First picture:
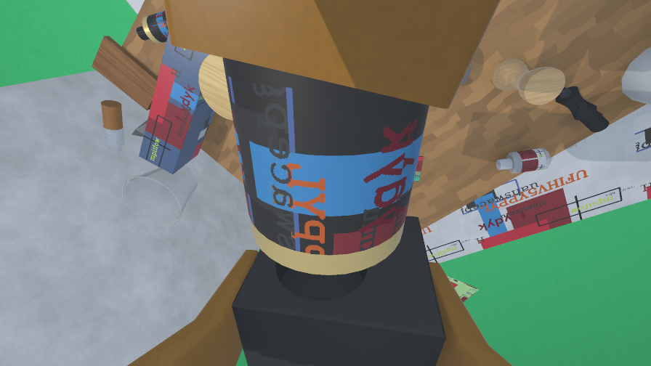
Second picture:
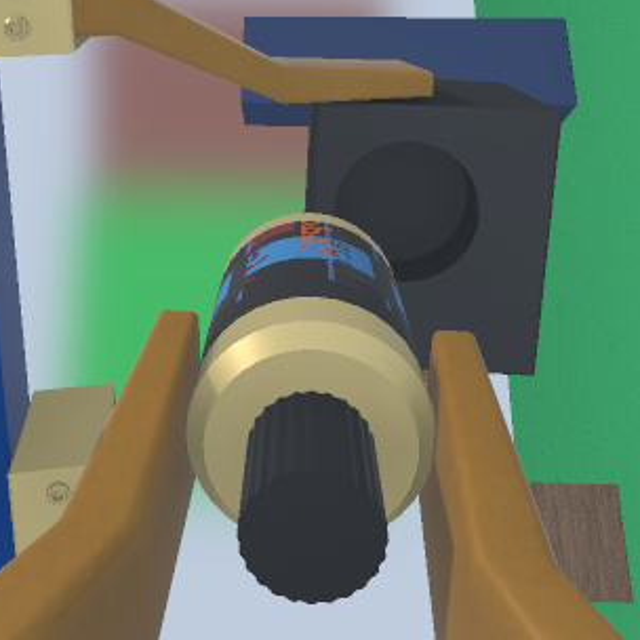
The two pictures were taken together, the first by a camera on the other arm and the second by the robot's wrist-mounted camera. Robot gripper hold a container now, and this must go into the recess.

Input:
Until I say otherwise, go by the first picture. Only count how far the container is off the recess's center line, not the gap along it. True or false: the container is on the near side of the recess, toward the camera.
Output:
True
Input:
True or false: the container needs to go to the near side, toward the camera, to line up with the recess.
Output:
False
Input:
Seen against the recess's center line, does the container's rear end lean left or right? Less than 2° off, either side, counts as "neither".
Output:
neither
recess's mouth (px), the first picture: [321, 260]
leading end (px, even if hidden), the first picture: [326, 225]
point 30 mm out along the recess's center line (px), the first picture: [320, 166]
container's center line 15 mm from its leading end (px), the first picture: [328, 145]
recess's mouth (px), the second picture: [406, 212]
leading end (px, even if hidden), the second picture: [307, 291]
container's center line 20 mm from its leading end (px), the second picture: [309, 359]
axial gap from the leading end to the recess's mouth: 27.9 mm
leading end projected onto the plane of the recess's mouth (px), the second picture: [305, 230]
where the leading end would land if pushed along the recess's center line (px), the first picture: [327, 321]
